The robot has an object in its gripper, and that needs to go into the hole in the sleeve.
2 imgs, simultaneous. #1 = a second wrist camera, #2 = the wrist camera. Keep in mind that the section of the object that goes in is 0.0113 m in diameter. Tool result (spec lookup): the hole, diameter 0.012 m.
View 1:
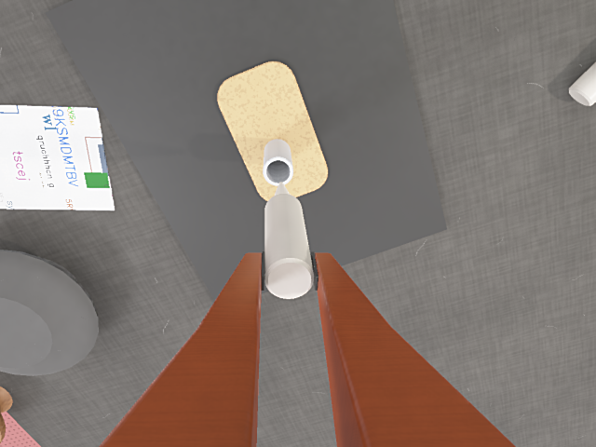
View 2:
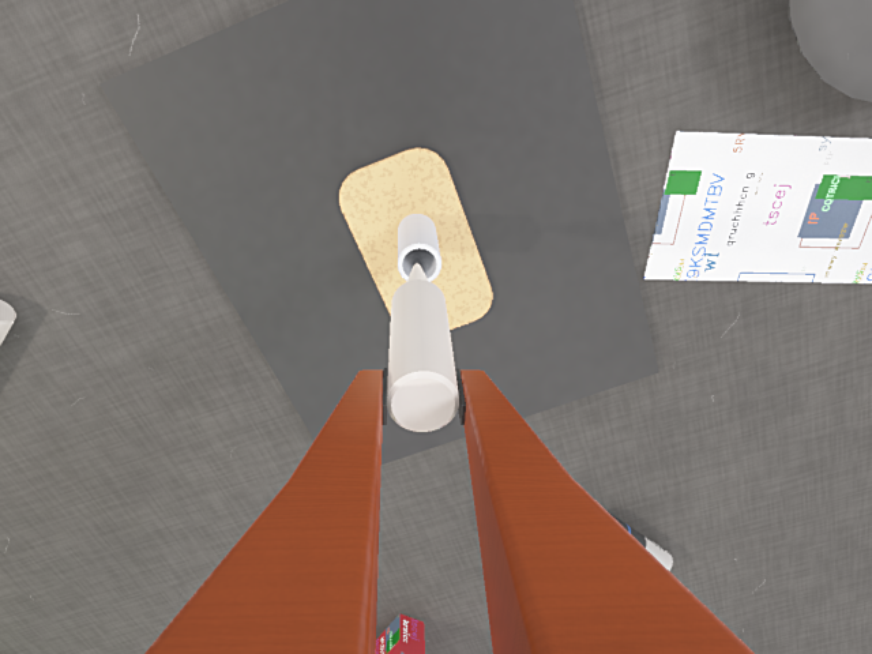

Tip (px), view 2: (416,267)
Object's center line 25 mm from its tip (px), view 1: (283,206)
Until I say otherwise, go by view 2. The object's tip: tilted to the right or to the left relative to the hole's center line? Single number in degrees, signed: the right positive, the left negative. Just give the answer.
1
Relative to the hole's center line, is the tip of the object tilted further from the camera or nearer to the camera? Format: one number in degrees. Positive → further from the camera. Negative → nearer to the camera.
1
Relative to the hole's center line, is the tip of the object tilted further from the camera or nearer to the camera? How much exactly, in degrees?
1° further
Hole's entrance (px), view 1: (278,171)
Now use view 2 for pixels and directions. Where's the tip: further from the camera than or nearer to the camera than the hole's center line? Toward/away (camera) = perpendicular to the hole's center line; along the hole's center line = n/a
Nearer
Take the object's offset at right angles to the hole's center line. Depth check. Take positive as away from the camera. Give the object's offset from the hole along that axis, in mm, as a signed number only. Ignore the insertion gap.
-3.0
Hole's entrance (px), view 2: (419,264)
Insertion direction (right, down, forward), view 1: [-0.06, -0.44, 0.89]
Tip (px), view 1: (281,184)
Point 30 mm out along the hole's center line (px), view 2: (422,302)
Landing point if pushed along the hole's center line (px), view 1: (280,177)
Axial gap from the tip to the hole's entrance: 9.2 mm
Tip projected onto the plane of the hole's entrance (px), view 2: (416,256)
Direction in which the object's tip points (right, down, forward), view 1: [-0.07, -0.46, 0.89]
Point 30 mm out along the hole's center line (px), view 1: (279,195)
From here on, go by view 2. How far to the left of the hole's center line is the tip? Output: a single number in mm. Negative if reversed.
0.9
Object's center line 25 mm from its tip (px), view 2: (418,298)
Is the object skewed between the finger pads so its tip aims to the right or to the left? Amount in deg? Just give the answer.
1° right
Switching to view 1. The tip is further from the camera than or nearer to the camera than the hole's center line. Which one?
Further
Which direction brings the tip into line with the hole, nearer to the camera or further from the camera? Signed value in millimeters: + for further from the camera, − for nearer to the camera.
-3.0
